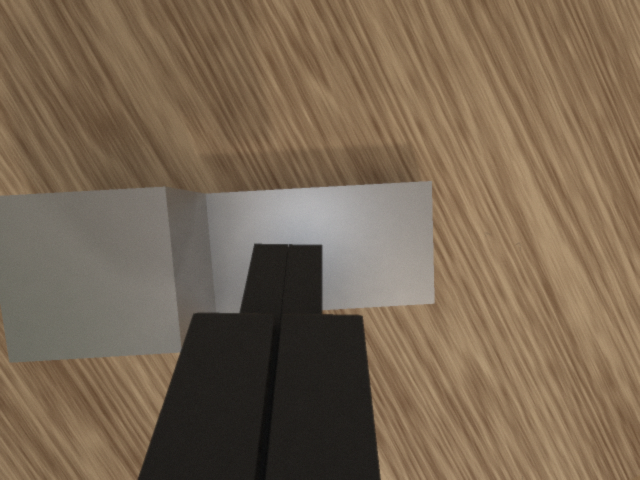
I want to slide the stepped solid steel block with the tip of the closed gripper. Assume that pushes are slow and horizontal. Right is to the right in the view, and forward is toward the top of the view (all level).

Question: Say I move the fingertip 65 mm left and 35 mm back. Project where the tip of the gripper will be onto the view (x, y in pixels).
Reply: (126, 348)

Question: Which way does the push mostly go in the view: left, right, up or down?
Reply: left

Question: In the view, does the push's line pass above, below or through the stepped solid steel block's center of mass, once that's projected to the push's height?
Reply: Below it

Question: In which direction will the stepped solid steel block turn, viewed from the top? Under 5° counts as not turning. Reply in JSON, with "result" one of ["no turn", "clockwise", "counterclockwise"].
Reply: {"result": "clockwise"}

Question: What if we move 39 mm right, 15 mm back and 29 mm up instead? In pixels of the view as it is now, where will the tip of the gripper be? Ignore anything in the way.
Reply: (412, 324)

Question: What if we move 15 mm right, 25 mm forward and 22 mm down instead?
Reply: (326, 197)

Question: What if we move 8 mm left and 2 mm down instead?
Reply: (269, 258)

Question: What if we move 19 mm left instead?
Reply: (240, 259)

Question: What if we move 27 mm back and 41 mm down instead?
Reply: (296, 296)

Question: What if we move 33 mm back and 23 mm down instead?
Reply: (294, 321)
